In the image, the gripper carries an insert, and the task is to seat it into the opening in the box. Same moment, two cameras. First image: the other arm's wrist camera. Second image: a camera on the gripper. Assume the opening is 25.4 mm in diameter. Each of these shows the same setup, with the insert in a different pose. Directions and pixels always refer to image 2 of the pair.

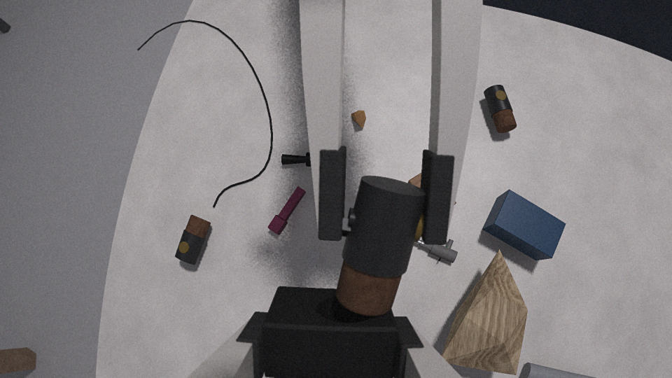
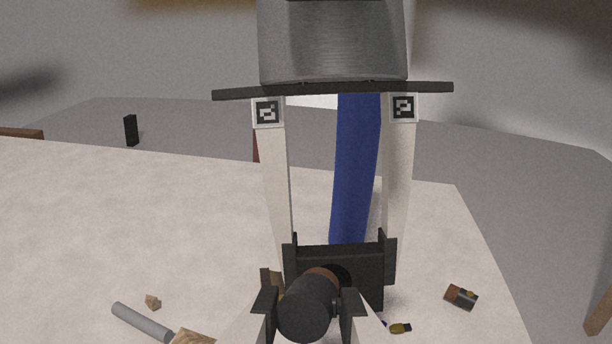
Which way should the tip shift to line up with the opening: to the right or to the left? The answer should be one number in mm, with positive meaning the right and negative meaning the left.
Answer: 6.9
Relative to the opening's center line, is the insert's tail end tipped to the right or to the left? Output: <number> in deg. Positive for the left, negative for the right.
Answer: 9
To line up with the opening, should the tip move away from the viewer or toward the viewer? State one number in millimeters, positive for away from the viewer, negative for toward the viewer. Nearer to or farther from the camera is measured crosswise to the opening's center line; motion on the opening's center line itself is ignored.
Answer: 0.6
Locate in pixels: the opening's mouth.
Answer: [330, 283]
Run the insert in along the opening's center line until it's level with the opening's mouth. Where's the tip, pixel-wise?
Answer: [318, 283]
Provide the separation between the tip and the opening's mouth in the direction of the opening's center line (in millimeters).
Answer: 4.4

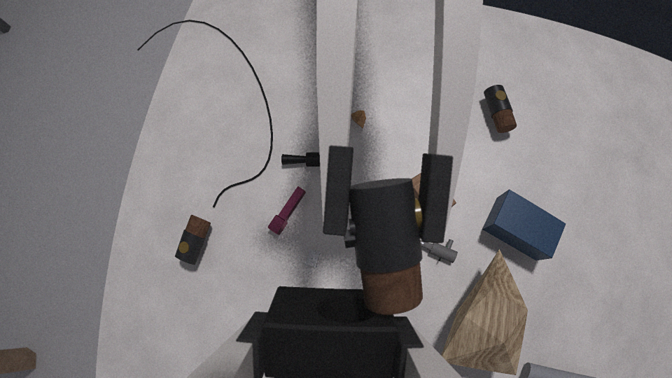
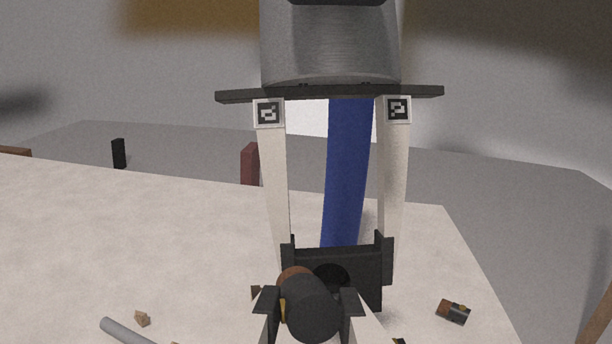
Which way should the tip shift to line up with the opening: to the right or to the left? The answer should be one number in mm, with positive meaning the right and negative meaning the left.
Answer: 19.3
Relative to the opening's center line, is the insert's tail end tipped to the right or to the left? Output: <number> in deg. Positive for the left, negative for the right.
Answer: -10
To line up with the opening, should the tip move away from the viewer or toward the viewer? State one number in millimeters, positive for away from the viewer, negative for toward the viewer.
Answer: 2.8
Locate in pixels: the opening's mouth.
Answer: [329, 283]
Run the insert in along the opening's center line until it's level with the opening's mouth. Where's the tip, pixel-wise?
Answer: [296, 283]
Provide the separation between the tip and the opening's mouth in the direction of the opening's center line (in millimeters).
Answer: 4.0

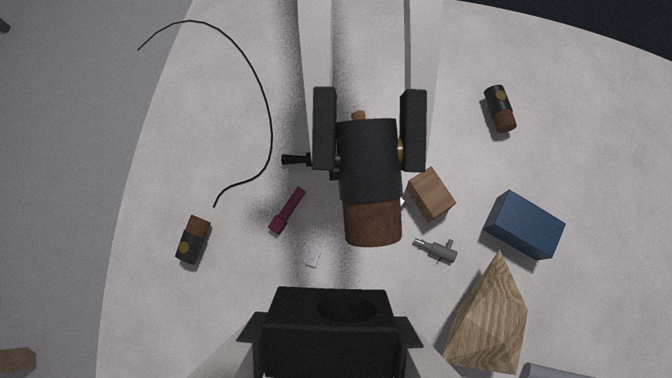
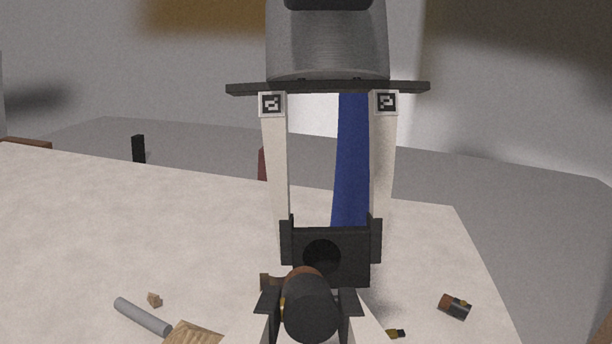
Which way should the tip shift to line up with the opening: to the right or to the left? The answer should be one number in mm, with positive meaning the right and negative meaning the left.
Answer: 10.5
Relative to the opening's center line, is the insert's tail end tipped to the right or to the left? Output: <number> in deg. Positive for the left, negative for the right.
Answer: -6
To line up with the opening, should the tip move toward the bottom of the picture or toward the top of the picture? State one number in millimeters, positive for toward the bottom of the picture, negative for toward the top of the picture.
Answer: -10.1
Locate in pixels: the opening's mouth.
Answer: [321, 257]
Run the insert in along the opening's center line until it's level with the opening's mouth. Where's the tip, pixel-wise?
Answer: [305, 272]
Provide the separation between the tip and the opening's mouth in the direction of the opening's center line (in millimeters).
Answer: 27.7

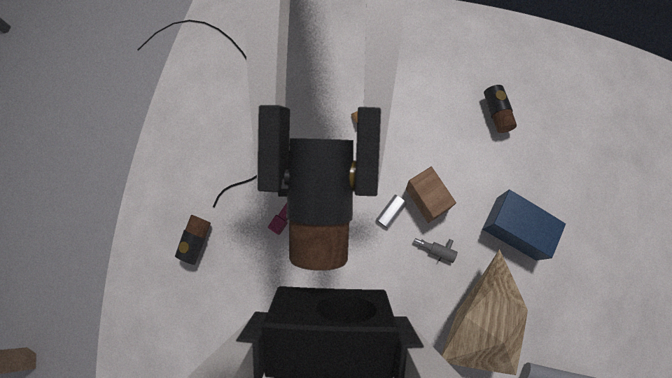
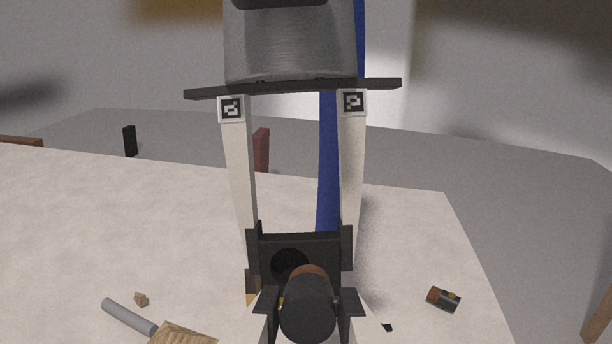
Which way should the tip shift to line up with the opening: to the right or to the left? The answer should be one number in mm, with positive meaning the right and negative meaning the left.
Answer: -12.9
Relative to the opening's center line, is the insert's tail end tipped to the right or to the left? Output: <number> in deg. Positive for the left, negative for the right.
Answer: 0
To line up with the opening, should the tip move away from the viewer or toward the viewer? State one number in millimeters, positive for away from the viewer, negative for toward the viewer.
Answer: -2.3
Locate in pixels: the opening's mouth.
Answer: [289, 266]
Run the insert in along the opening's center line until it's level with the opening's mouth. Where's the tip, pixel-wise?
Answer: [309, 272]
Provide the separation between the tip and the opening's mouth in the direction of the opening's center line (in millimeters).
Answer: 19.3

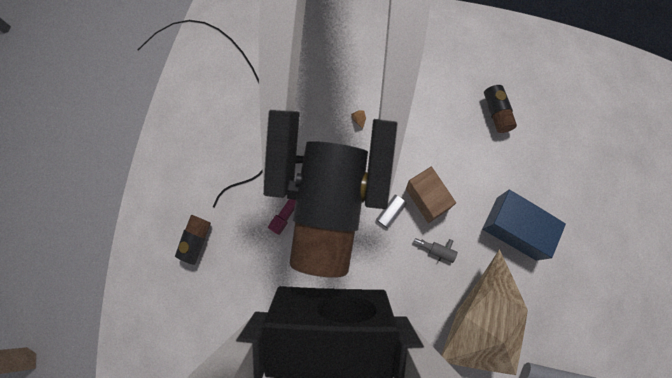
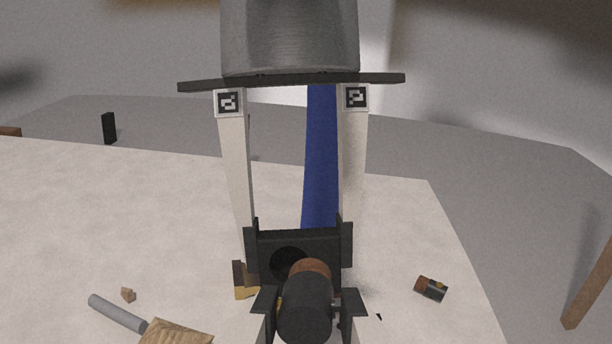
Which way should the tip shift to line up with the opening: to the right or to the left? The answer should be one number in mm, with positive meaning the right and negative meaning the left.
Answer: -12.0
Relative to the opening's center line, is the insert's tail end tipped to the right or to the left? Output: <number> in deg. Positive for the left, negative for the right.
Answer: 7
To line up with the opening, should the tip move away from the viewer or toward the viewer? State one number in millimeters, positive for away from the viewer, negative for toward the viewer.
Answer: -1.0
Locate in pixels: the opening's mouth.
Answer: [289, 265]
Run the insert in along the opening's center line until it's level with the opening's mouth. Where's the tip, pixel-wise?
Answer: [308, 265]
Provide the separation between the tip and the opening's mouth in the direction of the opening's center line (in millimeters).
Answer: 16.9
